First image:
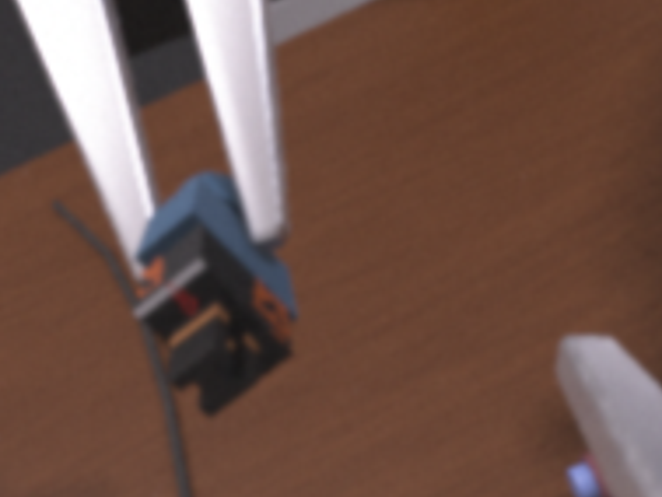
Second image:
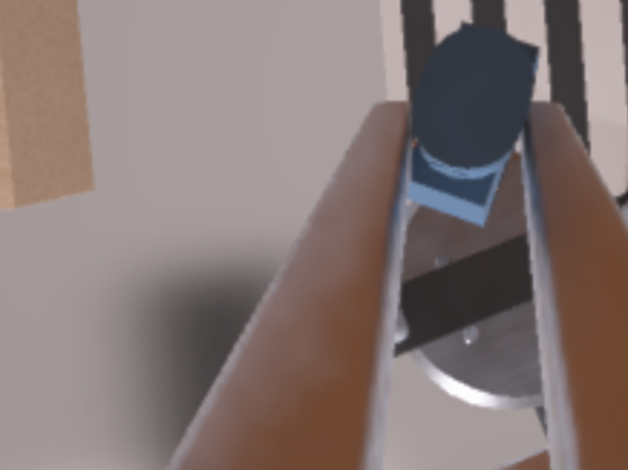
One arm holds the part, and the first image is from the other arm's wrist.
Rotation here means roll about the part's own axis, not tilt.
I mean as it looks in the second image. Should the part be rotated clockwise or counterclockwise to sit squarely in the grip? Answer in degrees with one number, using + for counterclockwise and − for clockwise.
20

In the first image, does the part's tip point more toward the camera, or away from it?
toward
